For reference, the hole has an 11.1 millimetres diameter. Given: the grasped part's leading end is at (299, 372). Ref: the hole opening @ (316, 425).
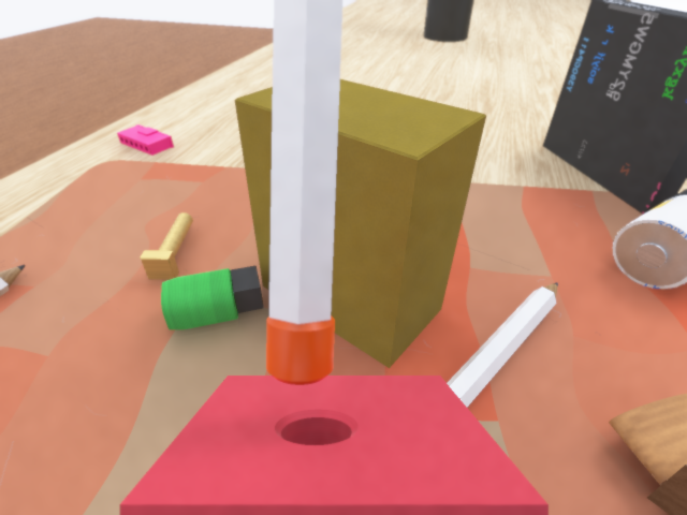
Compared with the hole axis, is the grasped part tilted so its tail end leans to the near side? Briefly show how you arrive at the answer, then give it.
If it were straight, the grasped part would be seen about 73° from end-on
It's seen about 65° from end-on
Its tail end leans 73 - 65 = 8° to the near side, so its leading end points to the far side
Answer: yes
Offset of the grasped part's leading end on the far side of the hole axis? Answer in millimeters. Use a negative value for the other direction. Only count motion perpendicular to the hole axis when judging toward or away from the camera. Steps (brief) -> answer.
Leading end at (299, 372), hole at (316, 425)
Gap along the axis ≈ 9.0 mm
Pushed straight in, it lands at (299, 431)
Its miss has a component of 5.5 px to the near side
Scale that way ≈ 2.82 px/mm
Offset = 5.5 / 2.82 = 2.0 mm
Answer: -2.0
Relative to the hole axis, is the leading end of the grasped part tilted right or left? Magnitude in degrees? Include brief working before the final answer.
Leading end at (299, 372)
50 mm back along its center line: (309, 17)
If it were straight, that would be at (299, 39)
The difference has a component of 10.8 px right
At about 7.13 px/mm, that's 10.8 / 7.13 = 1.5 mm
Its tail end leans asin(1.5 / 50) = 2° that way, so its leading end points left
Answer: left, 2°
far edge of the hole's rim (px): (315, 411)
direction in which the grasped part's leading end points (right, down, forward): [-0.04, 0.99, 0.16]
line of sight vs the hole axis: 67°
